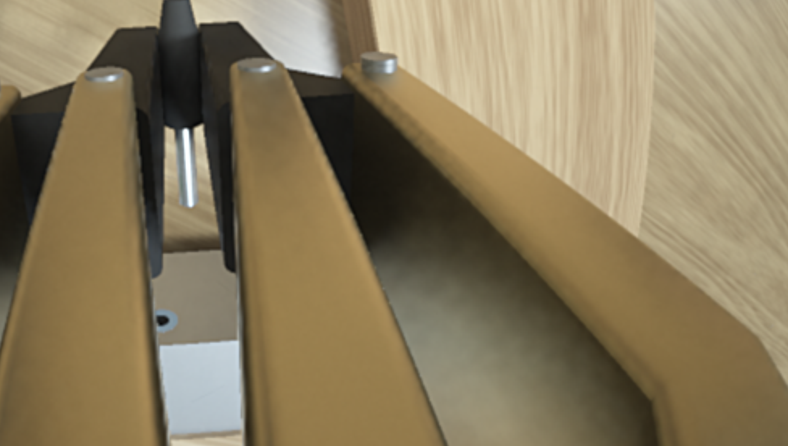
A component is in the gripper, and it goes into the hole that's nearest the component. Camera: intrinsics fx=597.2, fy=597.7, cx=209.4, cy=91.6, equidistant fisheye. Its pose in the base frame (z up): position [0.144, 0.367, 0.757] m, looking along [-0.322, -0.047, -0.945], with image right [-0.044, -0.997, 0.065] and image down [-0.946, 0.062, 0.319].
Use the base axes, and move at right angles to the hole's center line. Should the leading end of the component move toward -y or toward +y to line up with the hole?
+y
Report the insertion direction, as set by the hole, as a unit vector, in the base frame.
[-1.00, 0.00, 0.00]
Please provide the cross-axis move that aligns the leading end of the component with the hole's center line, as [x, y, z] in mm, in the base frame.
[0.0, 8.6, -0.5]
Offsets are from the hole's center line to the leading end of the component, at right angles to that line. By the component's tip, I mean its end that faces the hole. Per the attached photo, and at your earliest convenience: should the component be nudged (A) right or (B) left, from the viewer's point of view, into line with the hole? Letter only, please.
B
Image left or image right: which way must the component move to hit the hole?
Image left
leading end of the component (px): (188, 203)
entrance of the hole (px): (160, 320)
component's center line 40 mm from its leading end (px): (176, 10)
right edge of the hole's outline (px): (169, 320)
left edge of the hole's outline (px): (151, 321)
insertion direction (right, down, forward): [0.04, 0.95, 0.32]
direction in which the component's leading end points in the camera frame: [0.04, 0.95, 0.32]
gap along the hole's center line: 31.4 mm
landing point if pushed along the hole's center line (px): (197, 319)
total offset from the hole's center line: 8.6 mm
